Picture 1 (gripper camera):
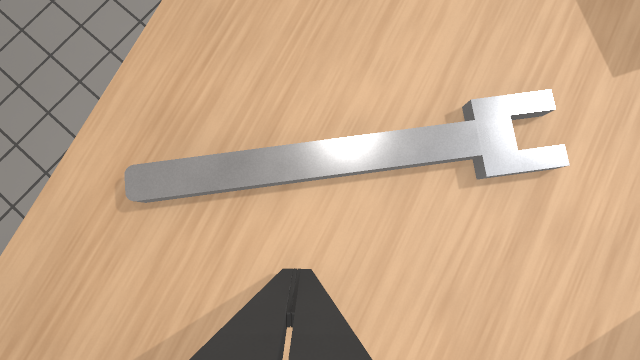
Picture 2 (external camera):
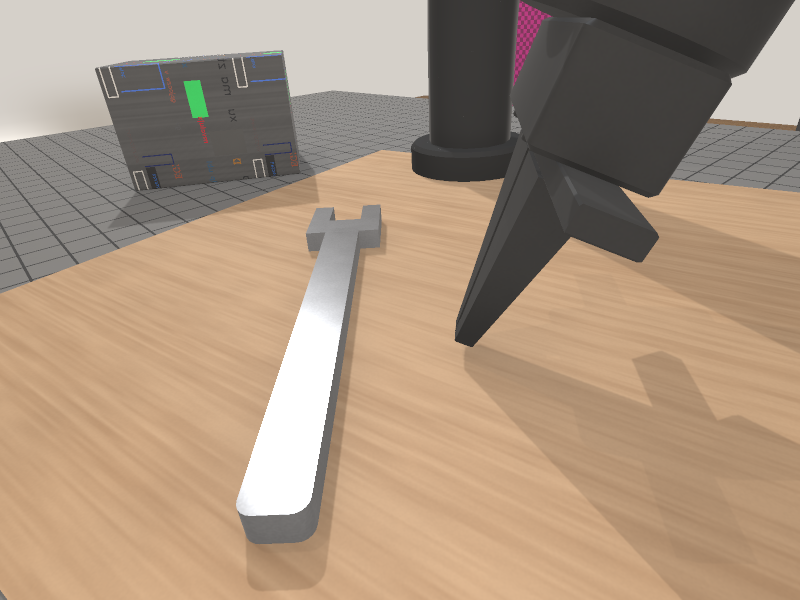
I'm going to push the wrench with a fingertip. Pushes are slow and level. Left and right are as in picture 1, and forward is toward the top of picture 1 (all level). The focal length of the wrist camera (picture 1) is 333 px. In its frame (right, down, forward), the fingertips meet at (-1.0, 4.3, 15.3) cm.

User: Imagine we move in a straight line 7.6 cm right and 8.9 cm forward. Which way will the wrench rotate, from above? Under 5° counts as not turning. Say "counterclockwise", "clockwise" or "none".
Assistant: counterclockwise

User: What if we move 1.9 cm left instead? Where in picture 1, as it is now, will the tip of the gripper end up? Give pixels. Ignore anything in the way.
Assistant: (255, 274)
